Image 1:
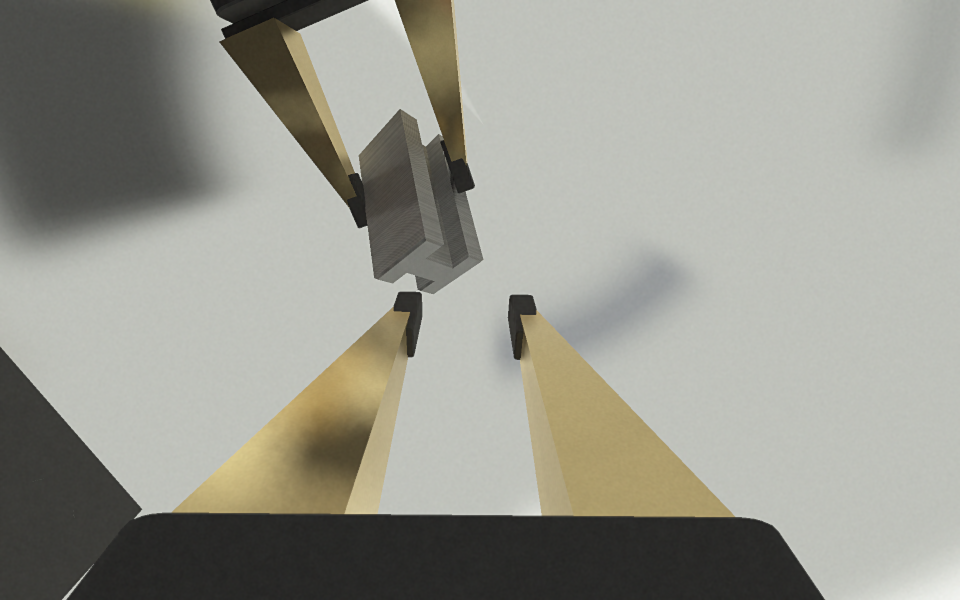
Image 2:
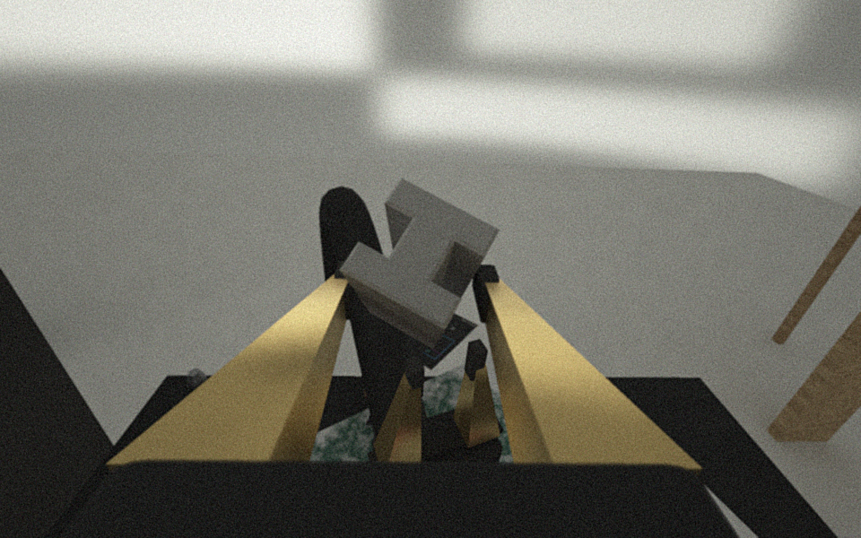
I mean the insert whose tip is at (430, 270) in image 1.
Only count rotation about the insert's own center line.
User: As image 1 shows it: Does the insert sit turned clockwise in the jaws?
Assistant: No
